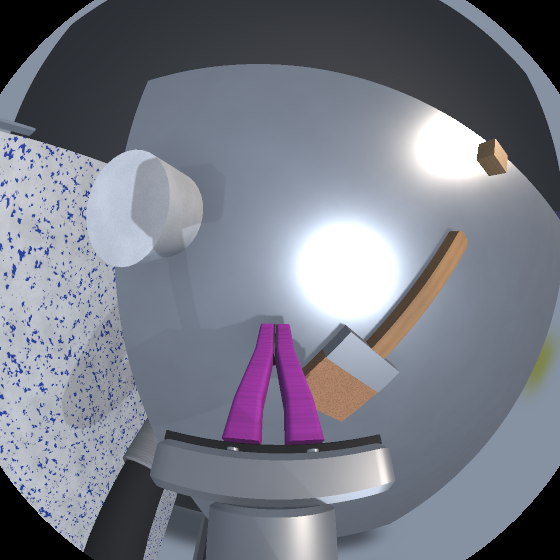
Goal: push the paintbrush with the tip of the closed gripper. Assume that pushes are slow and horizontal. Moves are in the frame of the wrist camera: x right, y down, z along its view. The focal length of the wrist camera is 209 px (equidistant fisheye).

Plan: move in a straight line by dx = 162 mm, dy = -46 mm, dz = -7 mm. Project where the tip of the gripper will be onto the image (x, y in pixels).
[460, 270]

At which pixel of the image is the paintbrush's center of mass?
[374, 351]

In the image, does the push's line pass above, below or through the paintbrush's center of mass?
Above it

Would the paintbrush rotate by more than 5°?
Yes.

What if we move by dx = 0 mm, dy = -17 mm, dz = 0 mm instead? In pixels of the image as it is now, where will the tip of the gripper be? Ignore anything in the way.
[275, 309]

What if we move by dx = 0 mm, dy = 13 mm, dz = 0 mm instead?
[275, 351]
